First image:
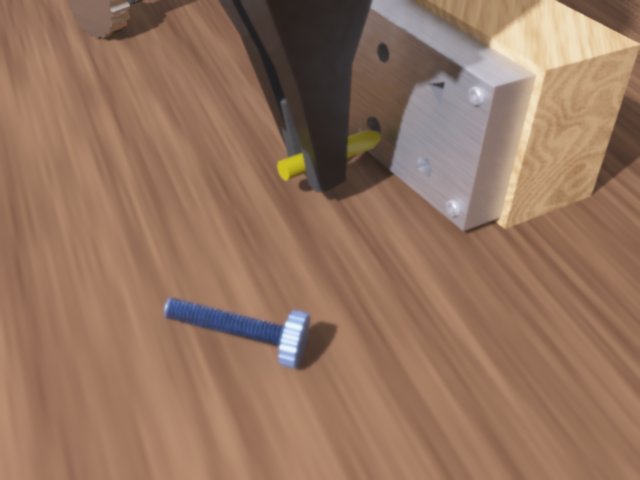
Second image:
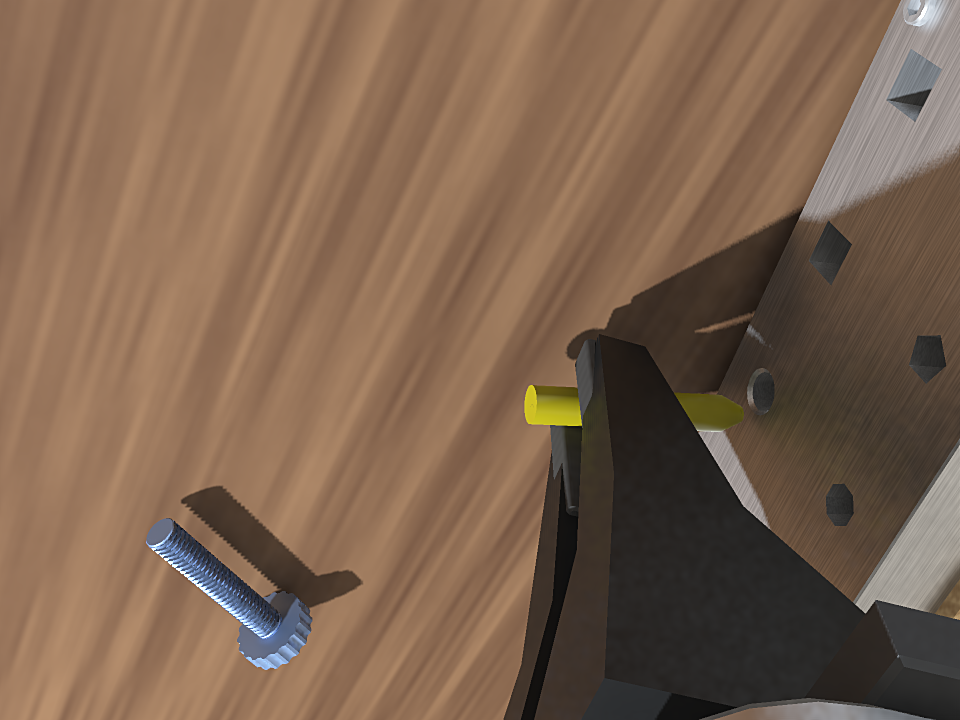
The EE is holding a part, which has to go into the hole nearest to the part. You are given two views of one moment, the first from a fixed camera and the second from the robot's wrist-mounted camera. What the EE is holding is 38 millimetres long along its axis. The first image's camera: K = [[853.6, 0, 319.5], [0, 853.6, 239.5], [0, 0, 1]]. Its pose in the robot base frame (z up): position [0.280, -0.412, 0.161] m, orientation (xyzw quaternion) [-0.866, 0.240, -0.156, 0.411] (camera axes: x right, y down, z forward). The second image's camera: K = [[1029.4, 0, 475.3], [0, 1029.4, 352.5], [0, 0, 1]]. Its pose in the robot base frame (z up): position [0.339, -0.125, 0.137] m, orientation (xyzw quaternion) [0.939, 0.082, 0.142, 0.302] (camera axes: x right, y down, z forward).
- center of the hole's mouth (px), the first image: [373, 127]
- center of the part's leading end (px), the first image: [378, 135]
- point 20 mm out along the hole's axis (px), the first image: [324, 140]
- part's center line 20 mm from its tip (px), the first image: [330, 153]
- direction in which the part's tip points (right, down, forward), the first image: [0.82, -0.34, 0.47]
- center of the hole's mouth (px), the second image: [760, 391]
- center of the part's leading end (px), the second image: [739, 414]
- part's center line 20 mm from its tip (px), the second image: [633, 409]
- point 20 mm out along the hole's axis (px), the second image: [657, 384]
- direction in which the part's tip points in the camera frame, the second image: [0.96, 0.06, 0.26]
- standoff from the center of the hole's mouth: 2 mm
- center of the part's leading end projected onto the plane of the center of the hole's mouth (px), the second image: [748, 414]
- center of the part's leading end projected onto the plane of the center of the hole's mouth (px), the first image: [382, 134]

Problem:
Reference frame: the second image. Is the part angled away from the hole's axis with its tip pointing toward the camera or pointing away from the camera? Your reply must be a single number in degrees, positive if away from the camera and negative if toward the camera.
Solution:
-3

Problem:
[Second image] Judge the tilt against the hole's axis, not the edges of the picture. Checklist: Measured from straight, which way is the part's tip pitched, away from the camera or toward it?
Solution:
The tip is pitched 3° toward the camera.

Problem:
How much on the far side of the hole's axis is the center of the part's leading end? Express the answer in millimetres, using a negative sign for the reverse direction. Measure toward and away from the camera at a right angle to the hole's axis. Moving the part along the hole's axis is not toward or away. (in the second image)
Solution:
3
